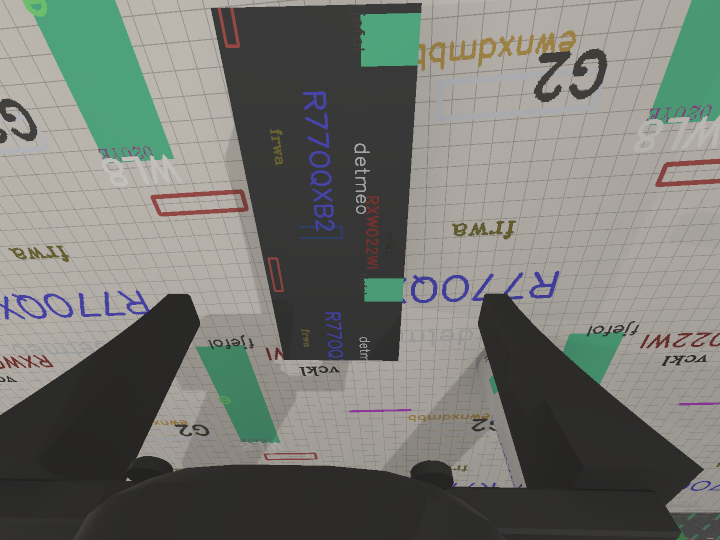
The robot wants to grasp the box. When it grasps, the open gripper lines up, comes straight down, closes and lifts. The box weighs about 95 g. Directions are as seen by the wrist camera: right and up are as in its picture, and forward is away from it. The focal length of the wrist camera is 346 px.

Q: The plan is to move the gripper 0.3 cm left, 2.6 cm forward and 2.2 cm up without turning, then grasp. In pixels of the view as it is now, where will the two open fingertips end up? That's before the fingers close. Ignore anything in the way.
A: (221, 240) and (446, 238)

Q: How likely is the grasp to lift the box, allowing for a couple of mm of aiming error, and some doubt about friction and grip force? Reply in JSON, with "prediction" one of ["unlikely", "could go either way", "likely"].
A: {"prediction": "could go either way"}

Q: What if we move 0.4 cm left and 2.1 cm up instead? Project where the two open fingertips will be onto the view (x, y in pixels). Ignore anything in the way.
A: (179, 234) and (465, 232)

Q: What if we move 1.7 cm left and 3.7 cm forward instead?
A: (197, 296) and (403, 296)
